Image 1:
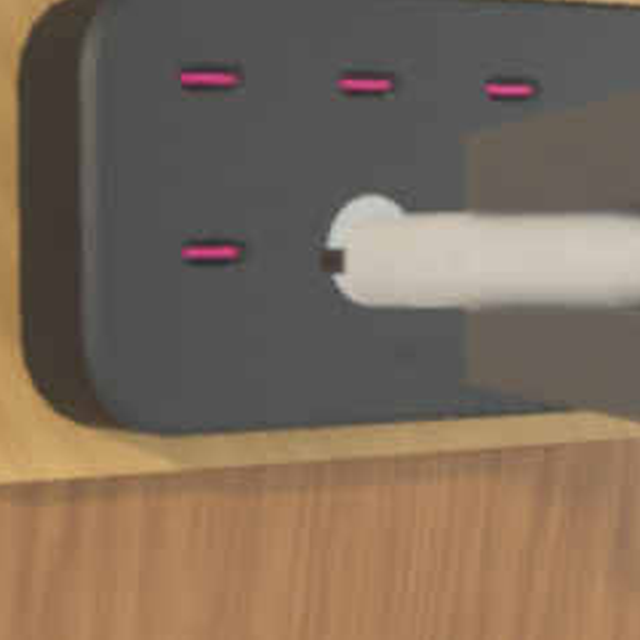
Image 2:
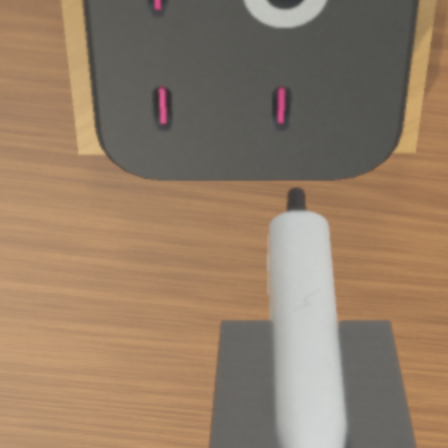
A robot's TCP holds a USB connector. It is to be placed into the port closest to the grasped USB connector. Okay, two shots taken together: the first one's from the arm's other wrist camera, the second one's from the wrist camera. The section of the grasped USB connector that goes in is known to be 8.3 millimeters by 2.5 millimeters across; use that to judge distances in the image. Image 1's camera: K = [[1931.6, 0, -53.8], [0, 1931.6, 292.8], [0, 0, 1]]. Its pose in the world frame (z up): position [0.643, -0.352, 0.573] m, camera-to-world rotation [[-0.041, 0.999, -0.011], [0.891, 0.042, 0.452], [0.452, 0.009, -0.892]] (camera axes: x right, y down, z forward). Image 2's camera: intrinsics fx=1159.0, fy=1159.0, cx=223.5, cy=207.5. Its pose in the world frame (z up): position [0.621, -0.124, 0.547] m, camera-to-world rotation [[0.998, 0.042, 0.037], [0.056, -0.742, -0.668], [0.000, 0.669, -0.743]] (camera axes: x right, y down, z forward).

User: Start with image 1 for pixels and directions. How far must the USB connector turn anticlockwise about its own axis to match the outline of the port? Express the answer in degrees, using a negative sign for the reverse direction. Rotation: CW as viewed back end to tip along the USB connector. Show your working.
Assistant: Across its tip, its midline runs from (353, 248) to (353, 274)
Matched to the port, that would run from (353, 248) to (353, 274)
So it's rolled about 0°
=> 0
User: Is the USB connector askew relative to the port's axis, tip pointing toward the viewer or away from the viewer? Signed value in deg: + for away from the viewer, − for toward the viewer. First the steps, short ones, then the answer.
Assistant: If it were straight, the USB connector would be seen about 39° from end-on
It's seen about 36° from end-on
Its back end leans 39 - 36 = 3° toward the viewer, so its tip points away from the viewer
=> 3
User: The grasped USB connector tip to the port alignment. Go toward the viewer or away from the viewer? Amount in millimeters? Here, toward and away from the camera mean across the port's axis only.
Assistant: 0.1 mm toward
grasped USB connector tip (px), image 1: (353, 261)
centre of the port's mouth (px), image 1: (214, 252)
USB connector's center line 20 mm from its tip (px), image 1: (493, 259)
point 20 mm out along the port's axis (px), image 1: (332, 250)
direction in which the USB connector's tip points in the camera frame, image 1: [-0.41, -0.01, 0.91]
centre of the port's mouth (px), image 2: (281, 109)
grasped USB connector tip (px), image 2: (295, 207)
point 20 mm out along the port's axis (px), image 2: (286, 193)
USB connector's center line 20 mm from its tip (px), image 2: (301, 315)
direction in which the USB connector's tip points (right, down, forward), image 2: [0.00, -0.70, 0.71]
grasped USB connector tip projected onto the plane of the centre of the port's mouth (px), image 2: (288, 108)
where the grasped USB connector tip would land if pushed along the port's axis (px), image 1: (215, 262)
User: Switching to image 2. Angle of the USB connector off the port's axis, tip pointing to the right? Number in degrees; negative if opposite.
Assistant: 0
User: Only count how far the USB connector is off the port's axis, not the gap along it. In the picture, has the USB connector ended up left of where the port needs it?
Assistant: No
